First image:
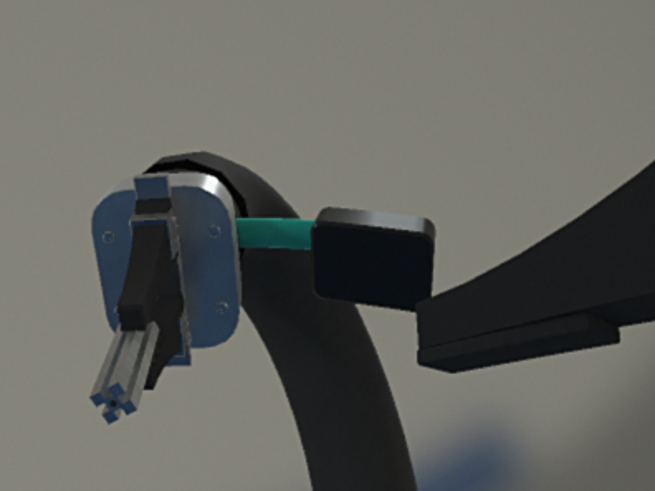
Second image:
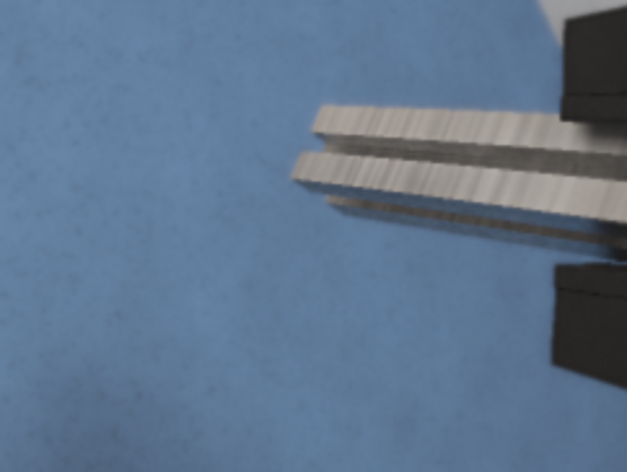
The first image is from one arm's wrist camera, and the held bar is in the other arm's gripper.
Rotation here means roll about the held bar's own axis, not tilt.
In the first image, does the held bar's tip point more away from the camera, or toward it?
Toward

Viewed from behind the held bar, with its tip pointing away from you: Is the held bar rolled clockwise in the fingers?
Yes

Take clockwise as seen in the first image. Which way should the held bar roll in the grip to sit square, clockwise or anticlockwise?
Clockwise

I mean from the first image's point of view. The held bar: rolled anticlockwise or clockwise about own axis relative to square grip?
Anticlockwise

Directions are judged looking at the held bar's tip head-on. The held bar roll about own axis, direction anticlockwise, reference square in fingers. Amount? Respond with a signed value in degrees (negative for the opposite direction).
26
